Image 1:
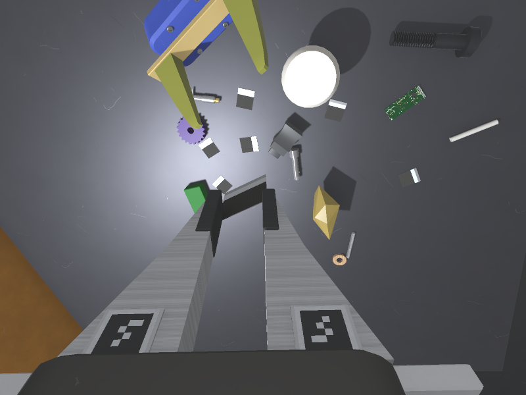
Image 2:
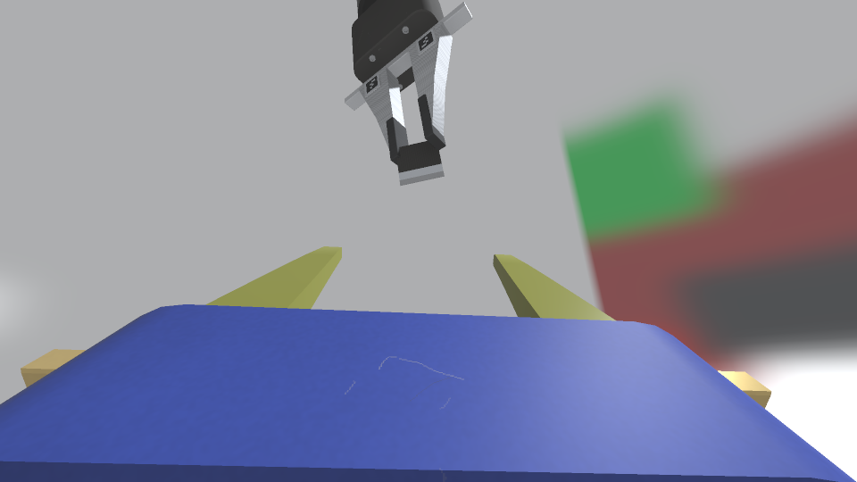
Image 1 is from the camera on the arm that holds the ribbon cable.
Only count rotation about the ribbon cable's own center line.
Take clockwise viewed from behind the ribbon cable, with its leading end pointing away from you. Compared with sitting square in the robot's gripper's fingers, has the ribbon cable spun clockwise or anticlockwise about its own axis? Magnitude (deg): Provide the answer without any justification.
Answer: 26° anticlockwise
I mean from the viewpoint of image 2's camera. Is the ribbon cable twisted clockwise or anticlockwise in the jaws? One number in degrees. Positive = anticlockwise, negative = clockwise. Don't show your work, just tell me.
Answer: -26
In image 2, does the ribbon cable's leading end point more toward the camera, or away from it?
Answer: toward
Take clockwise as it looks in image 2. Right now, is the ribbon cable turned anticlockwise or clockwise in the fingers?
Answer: clockwise
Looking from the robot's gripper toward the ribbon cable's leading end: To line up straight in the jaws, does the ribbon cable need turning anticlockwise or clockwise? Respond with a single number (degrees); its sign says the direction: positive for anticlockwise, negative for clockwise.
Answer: -26
